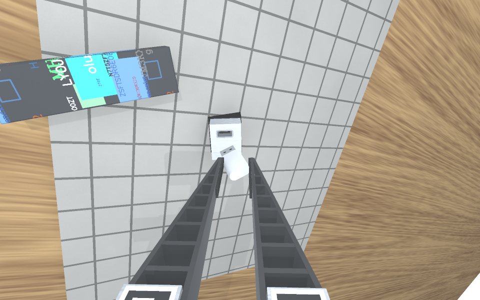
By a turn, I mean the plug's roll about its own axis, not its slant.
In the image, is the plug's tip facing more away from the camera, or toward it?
Away
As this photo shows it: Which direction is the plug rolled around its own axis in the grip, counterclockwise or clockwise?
Counterclockwise
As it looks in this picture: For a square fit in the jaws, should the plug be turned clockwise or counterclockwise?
Clockwise
